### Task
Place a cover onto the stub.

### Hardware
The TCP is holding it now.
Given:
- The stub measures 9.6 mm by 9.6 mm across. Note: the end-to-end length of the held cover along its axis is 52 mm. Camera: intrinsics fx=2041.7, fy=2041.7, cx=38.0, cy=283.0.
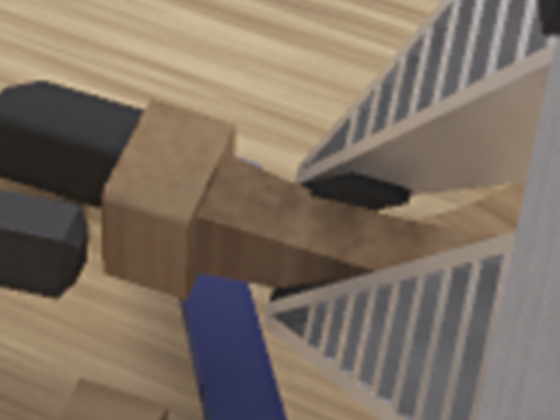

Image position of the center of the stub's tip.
(83, 255)

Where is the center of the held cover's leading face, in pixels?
(126, 186)

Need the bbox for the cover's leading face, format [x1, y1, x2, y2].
[100, 94, 152, 277]

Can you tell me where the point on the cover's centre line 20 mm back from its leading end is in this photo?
(257, 227)

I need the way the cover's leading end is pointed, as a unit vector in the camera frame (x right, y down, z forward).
[-0.92, -0.30, 0.26]

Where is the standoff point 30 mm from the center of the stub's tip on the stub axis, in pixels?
(298, 299)

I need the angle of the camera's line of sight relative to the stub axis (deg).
80

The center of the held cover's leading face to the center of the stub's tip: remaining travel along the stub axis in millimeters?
1.4 mm

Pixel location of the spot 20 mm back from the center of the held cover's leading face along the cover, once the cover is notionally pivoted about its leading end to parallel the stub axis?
(262, 213)

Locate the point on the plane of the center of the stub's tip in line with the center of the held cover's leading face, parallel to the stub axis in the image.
(117, 184)

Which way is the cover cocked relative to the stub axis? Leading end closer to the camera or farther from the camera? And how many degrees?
4° farther

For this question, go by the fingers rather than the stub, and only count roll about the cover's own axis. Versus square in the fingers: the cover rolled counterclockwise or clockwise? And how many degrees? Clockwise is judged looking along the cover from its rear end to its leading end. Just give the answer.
27° clockwise

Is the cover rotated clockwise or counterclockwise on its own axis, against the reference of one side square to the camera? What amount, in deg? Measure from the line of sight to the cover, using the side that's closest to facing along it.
36° clockwise

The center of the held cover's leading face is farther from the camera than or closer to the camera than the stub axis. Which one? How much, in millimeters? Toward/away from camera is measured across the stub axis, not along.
Unclear from this view: somewhere between 12.0 mm farther and 23.0 mm farther. I'd look again from closer, or from another side.

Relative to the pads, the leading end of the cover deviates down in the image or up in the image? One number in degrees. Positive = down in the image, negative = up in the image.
-7

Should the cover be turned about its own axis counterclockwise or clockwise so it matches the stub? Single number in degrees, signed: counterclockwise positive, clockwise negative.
-22

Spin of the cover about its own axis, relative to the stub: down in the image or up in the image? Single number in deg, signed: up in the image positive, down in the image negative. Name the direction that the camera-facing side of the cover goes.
-22

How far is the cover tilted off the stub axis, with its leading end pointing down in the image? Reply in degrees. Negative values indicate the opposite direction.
-6

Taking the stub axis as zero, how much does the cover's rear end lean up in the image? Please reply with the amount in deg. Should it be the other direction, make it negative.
-6
